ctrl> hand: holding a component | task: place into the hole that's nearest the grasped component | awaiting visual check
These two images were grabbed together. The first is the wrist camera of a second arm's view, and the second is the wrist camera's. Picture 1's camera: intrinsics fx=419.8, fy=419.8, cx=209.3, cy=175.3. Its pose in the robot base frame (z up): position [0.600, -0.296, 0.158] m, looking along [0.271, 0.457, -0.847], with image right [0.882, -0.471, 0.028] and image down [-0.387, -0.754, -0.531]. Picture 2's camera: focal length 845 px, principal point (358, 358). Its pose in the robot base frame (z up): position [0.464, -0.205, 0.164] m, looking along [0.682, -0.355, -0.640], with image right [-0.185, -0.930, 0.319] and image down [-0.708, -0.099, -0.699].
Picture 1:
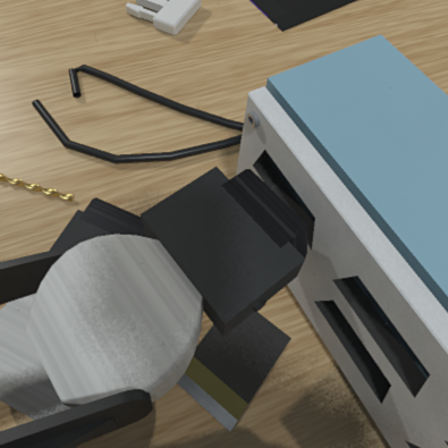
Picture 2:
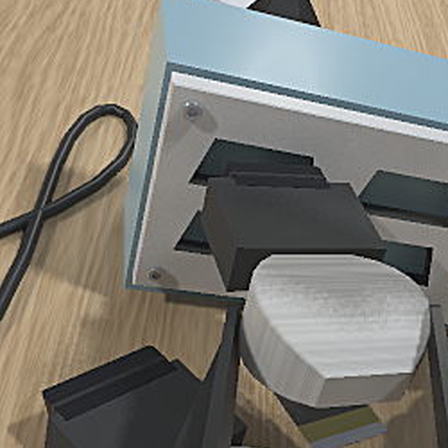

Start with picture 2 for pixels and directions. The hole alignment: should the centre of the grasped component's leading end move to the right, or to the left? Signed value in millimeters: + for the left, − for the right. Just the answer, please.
+2
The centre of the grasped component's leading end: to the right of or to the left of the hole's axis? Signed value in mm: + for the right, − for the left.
+2
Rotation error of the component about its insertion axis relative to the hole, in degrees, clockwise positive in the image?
-2
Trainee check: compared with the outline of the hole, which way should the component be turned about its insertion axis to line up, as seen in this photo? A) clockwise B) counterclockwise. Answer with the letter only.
A
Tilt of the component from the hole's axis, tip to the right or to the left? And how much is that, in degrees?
Left, 9 deg
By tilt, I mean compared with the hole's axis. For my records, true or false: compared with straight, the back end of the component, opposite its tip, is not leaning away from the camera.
False
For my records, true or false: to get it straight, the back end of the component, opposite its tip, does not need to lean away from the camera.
True
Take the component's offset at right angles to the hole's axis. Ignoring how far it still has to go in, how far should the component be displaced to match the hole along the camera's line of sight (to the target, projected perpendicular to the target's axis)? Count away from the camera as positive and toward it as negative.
-1 mm
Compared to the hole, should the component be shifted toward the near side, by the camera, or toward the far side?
Toward the near side, 1 mm.
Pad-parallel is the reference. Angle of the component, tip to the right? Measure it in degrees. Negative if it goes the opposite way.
-19
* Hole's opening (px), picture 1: (284, 194)
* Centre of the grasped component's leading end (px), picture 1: (274, 206)
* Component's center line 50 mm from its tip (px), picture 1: (127, 312)
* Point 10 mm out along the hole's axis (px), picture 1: (255, 207)
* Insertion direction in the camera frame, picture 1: [0.88, -0.39, 0.27]
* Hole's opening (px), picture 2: (258, 171)
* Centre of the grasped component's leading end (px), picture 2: (268, 184)
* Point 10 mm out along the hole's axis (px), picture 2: (262, 194)
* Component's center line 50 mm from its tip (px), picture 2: (331, 318)
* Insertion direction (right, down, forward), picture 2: [-0.18, -0.71, 0.68]
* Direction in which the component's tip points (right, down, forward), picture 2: [-0.34, -0.71, 0.62]
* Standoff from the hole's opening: 5 mm
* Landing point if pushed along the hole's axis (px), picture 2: (266, 173)
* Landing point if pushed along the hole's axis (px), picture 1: (288, 199)
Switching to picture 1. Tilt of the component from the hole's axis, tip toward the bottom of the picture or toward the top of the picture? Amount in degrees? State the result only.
Up, 9 deg
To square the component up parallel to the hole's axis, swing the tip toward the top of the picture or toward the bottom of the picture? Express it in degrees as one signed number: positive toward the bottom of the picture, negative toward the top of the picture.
+9
